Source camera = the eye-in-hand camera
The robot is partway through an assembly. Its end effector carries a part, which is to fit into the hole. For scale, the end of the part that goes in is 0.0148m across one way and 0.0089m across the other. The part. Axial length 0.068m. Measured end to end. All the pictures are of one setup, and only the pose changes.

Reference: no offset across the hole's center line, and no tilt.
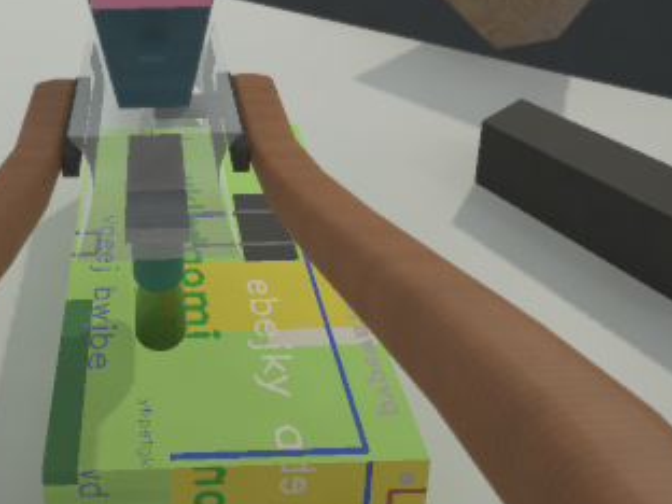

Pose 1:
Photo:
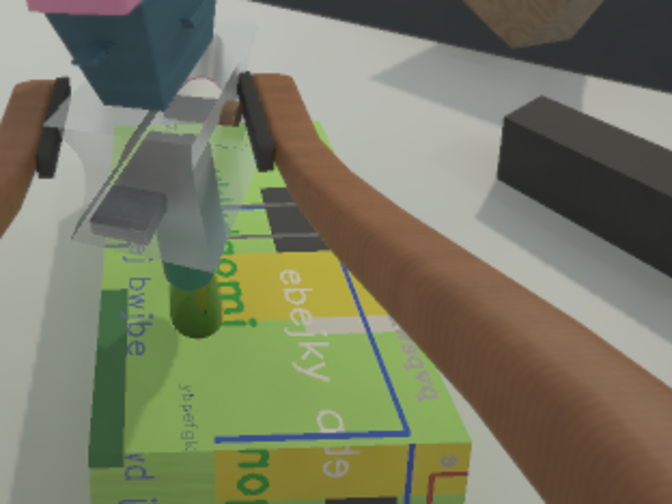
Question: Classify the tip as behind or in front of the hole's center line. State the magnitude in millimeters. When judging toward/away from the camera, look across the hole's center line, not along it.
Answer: 1.6 mm in front

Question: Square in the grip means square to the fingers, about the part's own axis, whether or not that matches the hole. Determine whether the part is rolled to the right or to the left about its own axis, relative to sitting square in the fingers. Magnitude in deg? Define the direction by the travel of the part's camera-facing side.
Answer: 25° left

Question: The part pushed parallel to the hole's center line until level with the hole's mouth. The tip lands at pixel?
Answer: (197, 306)

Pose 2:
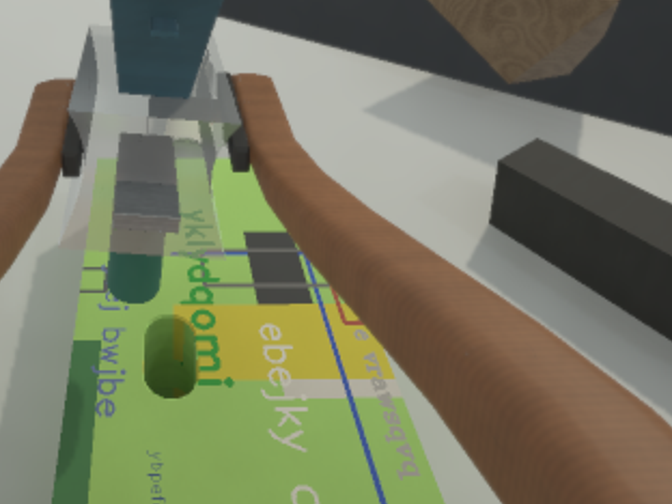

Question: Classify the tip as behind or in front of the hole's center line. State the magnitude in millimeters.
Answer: 0.8 mm behind

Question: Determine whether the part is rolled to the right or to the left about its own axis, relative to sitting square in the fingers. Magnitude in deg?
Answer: 0°

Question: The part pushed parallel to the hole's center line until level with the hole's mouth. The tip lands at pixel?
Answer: (134, 349)

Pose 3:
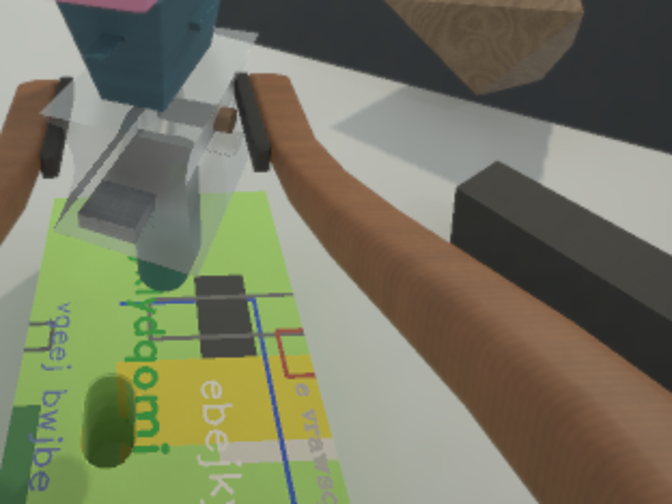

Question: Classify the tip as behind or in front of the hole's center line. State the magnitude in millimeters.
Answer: 7.1 mm behind

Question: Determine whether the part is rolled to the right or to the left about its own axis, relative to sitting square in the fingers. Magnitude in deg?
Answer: 24° left

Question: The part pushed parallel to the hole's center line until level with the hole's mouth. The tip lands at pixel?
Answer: (173, 371)

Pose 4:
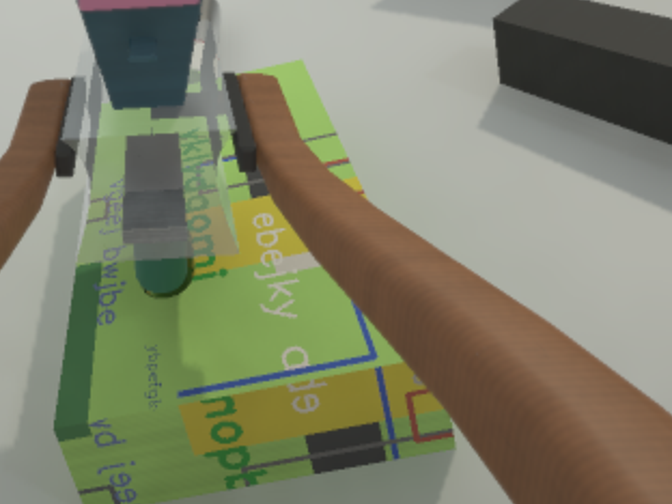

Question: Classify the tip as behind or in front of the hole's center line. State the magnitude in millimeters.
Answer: 1.6 mm in front

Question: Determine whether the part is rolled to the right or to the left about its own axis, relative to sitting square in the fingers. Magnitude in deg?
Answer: 0°

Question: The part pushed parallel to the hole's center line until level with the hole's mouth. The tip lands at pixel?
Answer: (163, 267)

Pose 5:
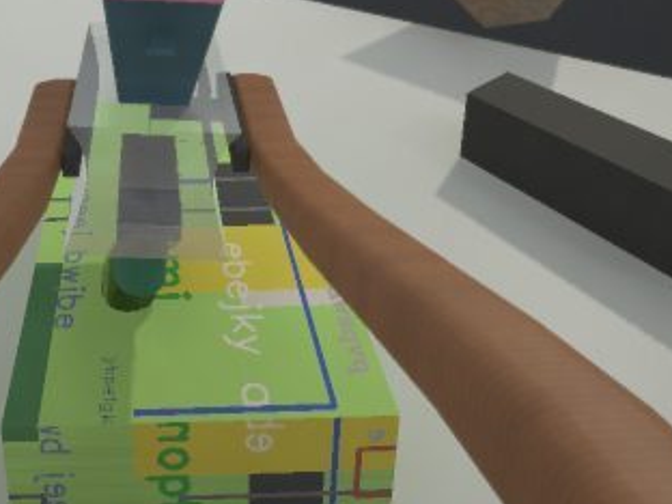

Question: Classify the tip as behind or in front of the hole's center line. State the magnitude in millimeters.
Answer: 1.0 mm in front

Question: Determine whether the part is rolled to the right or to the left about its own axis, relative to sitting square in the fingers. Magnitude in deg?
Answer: 0°

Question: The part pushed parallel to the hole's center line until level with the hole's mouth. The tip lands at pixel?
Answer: (140, 276)

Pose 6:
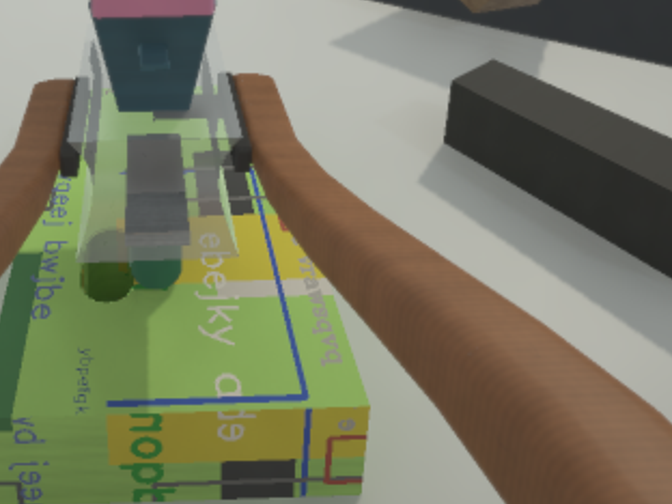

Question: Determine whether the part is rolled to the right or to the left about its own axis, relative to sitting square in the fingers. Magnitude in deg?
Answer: 0°

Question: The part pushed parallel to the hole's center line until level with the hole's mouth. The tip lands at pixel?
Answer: (156, 260)

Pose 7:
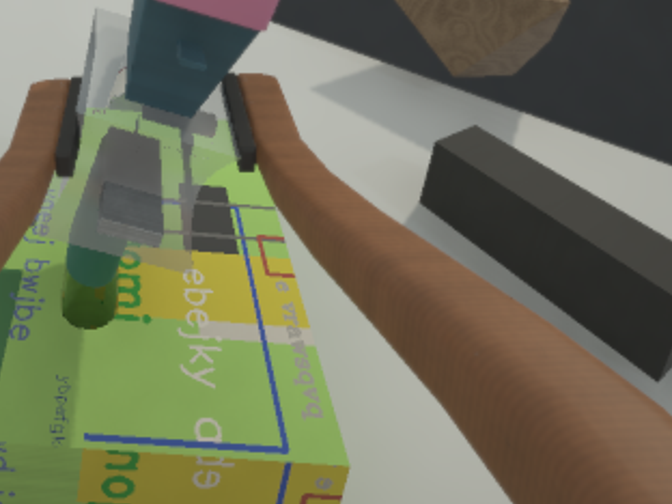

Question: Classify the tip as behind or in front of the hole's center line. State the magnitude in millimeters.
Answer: 2.0 mm behind

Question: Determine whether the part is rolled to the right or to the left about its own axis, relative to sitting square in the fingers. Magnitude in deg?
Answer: 0°

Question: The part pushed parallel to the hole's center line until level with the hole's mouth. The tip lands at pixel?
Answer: (88, 277)
